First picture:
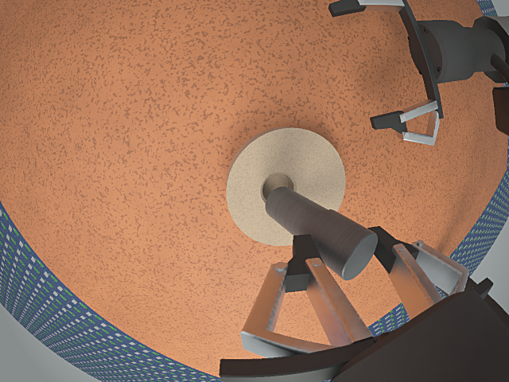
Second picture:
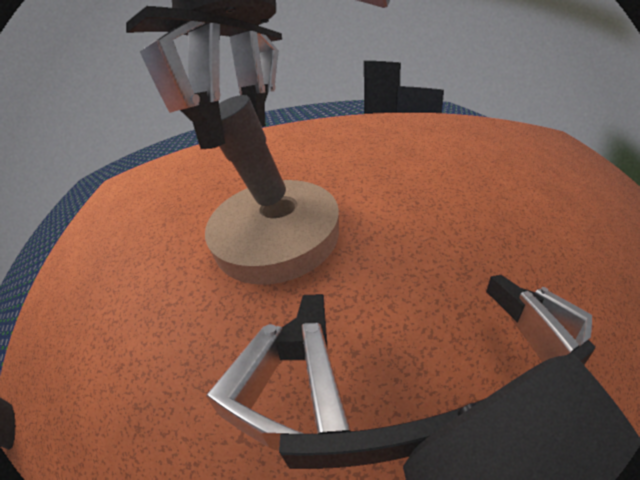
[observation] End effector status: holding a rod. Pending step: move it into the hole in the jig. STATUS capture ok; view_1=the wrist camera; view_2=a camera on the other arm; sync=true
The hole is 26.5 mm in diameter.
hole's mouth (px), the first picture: [279, 190]
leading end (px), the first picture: [279, 202]
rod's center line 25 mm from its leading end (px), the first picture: [300, 216]
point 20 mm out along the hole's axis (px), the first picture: [286, 199]
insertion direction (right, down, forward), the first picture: [-0.14, -0.34, 0.93]
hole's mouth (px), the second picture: [278, 206]
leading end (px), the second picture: [270, 192]
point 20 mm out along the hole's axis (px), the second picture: [273, 184]
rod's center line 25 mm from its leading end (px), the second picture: [258, 170]
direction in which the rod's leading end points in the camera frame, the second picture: [0.18, 0.48, 0.86]
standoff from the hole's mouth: 11.1 mm
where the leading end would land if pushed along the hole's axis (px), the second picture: [272, 204]
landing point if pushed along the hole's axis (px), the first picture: [276, 197]

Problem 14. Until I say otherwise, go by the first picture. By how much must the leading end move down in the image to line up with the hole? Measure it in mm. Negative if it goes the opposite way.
-5.9

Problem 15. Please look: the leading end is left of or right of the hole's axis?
left

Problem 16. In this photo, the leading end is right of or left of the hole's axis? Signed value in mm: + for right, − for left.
-1.9

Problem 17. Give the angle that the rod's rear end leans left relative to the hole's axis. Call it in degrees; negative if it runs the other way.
-19

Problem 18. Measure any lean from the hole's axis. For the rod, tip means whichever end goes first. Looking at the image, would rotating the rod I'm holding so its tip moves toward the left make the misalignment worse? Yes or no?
Yes

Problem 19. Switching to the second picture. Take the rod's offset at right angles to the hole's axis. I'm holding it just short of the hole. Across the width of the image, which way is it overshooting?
To the left.

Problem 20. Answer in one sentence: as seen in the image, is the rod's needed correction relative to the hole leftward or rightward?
Its needed correction is rightward.

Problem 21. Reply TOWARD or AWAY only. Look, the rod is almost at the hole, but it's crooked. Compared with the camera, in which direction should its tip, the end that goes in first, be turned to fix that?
TOWARD

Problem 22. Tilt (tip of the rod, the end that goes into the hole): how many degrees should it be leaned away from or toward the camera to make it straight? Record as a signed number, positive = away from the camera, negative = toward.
-15°

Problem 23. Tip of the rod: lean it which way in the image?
Left

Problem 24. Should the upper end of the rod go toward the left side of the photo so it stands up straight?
No
